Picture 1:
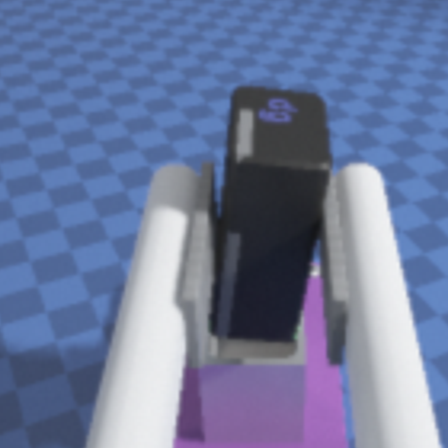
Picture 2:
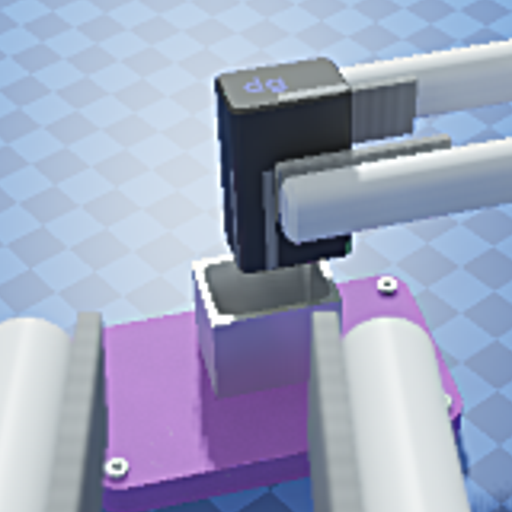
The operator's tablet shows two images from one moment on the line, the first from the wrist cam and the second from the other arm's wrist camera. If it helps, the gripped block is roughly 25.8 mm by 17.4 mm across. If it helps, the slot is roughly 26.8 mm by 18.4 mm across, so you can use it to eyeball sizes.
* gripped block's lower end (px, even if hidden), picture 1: [253, 296]
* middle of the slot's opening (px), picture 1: [253, 311]
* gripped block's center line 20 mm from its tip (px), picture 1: [265, 218]
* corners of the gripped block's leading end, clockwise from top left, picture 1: [218, 254], [290, 261], [293, 343], [210, 336]
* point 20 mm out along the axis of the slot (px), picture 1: [252, 238]
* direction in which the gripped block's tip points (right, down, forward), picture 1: [-0.14, 0.81, 0.57]
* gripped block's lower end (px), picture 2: [287, 246]
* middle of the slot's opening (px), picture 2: [266, 280]
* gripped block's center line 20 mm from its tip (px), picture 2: [285, 169]
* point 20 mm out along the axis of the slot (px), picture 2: [264, 214]
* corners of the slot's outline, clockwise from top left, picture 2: [199, 265], [311, 244], [334, 297], [217, 319]
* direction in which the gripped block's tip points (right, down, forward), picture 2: [0.05, 0.77, 0.64]
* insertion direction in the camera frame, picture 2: [0.02, 0.68, 0.73]
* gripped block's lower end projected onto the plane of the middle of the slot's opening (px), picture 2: [288, 276]
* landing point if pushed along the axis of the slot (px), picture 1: [254, 329]
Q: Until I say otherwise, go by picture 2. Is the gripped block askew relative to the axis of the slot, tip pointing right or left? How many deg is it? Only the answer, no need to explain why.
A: 1.4° right
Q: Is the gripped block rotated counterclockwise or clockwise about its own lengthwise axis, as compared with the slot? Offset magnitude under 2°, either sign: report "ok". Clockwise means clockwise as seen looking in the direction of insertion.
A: ok
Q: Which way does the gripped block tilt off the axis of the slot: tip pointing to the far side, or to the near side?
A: near side
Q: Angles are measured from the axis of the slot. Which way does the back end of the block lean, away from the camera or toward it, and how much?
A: Away from the camera, 7.2 degrees.
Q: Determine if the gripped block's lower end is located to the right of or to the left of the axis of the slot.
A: right
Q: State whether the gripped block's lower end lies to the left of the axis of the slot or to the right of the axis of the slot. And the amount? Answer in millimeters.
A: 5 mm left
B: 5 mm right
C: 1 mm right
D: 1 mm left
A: B
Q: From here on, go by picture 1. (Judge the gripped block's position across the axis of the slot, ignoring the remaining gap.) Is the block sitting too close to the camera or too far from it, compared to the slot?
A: Too close
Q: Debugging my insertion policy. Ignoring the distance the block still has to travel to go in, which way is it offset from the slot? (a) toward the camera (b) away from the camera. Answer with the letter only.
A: a
